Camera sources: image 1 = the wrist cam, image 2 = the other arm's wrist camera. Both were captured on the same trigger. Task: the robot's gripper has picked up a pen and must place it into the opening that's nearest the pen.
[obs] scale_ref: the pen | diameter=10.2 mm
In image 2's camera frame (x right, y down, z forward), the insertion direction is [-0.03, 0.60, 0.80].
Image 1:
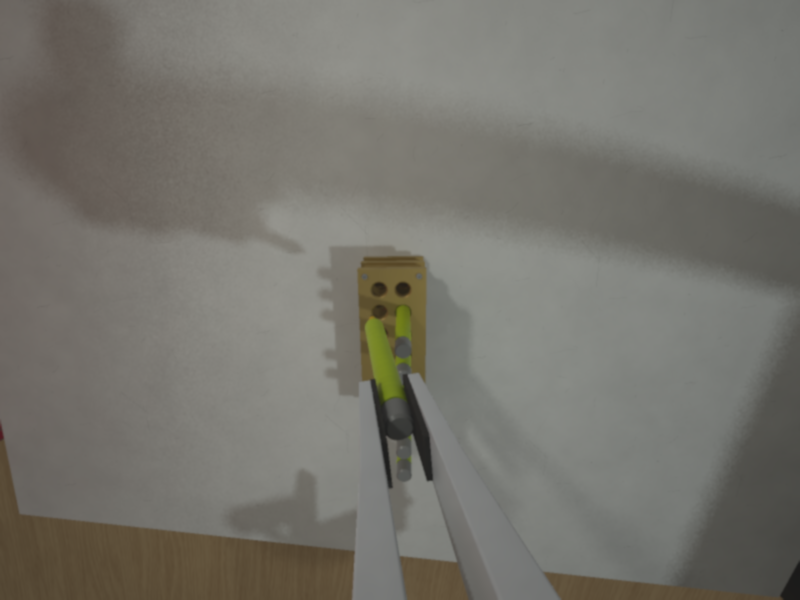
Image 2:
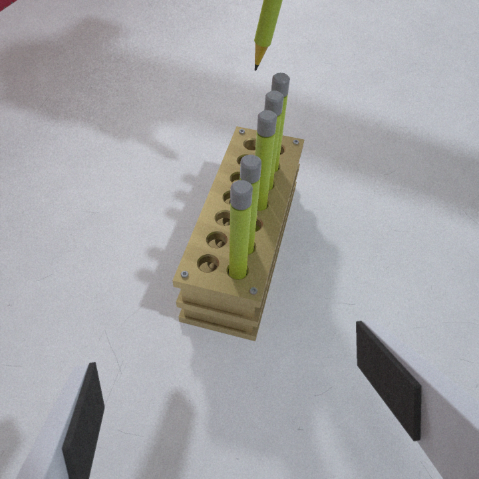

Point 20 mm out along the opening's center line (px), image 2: (253, 121)
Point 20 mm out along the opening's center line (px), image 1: (377, 297)
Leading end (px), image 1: (371, 316)
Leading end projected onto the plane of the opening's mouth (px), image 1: (377, 289)
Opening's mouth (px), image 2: (252, 144)
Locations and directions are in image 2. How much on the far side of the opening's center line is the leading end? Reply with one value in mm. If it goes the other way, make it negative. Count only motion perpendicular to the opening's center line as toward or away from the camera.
1
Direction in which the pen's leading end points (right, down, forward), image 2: [-0.19, 0.57, 0.80]
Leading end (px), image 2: (255, 70)
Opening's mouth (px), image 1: (379, 290)
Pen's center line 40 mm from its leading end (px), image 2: (271, 8)
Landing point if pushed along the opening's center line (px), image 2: (250, 143)
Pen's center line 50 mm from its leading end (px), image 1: (379, 348)
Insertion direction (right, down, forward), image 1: [0.02, -0.28, 0.96]
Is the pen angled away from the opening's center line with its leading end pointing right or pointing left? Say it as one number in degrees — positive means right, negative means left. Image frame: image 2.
-9
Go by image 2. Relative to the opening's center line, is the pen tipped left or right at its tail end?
Right
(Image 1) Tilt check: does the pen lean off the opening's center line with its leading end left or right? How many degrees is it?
Left, 9°
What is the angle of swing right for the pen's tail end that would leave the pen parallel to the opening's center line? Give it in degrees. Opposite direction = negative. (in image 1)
-9
